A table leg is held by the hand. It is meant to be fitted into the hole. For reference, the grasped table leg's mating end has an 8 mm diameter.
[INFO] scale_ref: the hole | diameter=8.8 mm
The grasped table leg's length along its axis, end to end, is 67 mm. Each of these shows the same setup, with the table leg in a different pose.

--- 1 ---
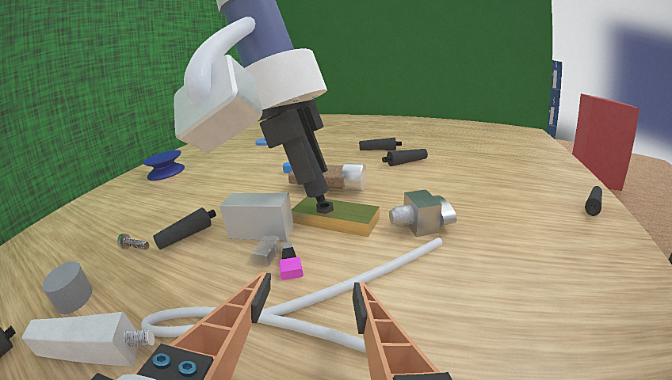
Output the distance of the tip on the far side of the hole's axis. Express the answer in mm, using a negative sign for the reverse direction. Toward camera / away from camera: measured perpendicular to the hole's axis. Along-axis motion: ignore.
1.0
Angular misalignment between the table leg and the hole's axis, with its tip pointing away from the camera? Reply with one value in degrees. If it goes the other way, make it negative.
-1
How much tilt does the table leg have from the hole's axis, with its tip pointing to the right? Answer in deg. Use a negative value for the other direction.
15
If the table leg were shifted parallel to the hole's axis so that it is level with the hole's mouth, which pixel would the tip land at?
(322,204)

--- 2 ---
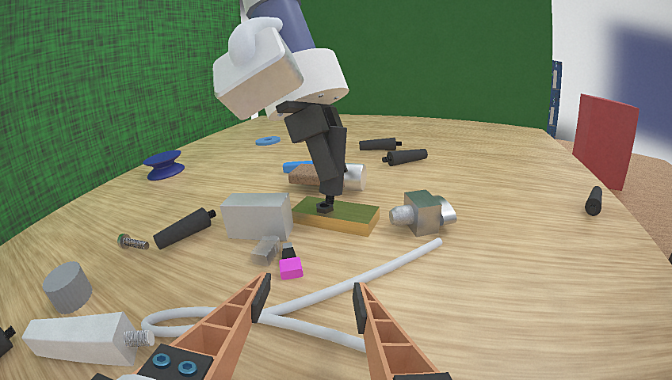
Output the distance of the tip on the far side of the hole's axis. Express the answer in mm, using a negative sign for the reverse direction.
-4.8
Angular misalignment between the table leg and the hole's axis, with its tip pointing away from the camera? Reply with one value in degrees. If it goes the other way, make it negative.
-7
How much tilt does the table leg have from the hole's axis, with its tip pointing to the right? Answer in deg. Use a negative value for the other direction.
-11
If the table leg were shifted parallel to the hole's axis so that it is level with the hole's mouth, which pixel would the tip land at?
(329,207)

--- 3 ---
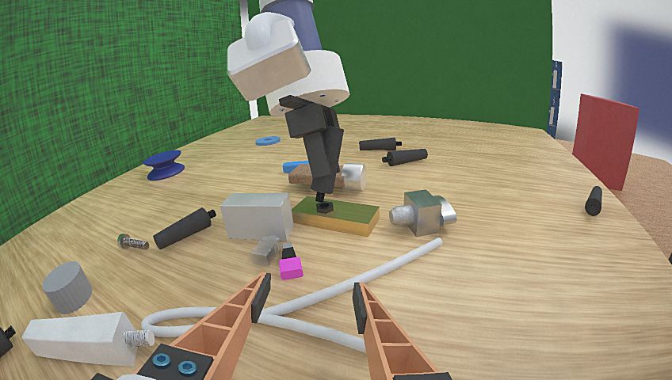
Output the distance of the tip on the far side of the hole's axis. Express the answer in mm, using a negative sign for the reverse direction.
1.6
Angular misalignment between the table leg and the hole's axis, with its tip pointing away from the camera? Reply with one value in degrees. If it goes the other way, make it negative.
-10
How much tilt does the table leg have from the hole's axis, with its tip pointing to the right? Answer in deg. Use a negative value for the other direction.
-17
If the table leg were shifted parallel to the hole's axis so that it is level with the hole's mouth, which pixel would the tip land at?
(319,204)

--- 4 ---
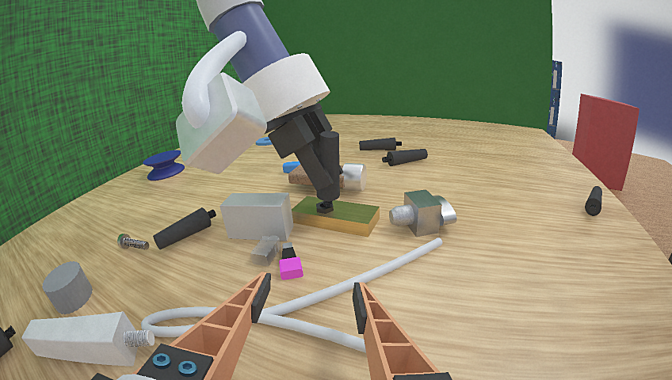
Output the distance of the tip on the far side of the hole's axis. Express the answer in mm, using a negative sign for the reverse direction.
-0.8
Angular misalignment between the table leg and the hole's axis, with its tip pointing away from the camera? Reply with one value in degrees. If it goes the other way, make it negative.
8
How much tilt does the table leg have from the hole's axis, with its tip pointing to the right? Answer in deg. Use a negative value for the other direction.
-5
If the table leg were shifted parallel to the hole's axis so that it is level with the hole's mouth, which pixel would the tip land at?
(327,205)

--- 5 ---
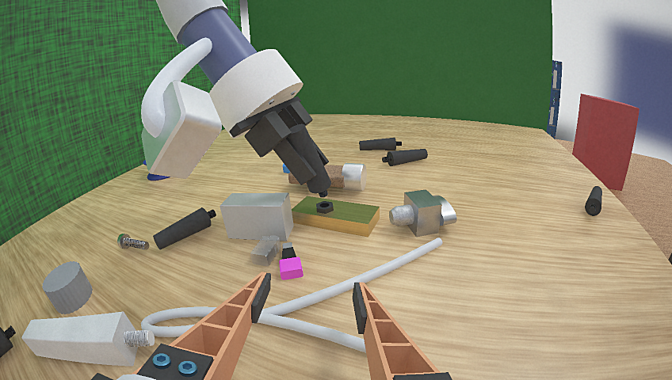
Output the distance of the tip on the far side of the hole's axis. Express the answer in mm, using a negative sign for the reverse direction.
-0.3
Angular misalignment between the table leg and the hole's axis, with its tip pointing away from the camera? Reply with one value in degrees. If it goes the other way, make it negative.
11
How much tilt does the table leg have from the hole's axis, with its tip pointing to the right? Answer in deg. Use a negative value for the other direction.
15
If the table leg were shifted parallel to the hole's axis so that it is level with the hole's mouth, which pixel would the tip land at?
(324,205)

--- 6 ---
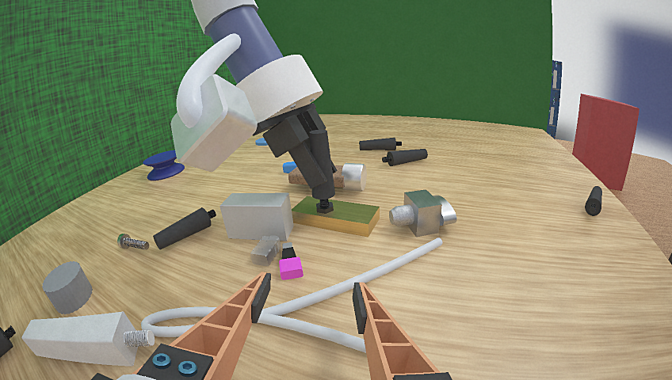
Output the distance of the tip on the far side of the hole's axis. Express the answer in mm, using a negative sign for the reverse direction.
0.0
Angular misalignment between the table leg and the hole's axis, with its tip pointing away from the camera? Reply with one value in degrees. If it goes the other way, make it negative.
0
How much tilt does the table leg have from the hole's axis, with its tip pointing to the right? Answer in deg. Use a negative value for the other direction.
0
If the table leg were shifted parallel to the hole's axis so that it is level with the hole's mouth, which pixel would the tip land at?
(324,205)

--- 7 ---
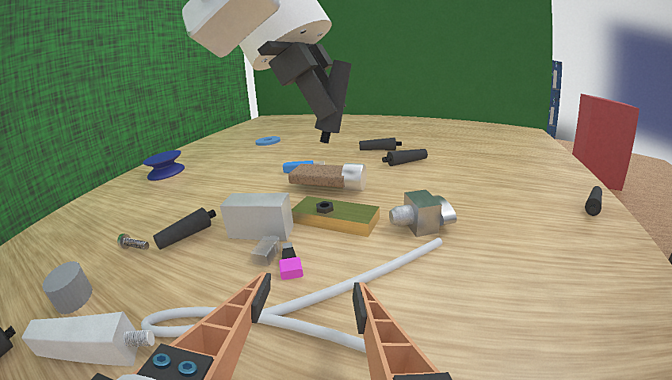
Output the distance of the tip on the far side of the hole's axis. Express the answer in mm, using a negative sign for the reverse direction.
-1.1
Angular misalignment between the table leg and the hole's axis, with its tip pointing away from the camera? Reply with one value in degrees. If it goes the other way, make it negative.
-3
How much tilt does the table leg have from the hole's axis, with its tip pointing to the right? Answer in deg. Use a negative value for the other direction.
-17
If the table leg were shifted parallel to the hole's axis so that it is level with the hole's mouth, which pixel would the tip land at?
(329,205)

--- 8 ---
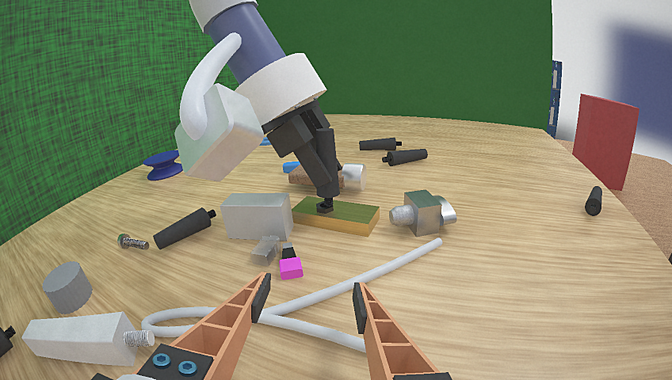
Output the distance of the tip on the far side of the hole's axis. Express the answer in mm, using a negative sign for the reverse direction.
-1.7
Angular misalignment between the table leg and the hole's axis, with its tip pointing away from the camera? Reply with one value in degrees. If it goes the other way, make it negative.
-3
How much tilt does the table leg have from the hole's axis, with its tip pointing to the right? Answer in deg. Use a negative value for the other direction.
-1
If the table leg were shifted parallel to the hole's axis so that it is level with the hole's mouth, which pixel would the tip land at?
(328,205)
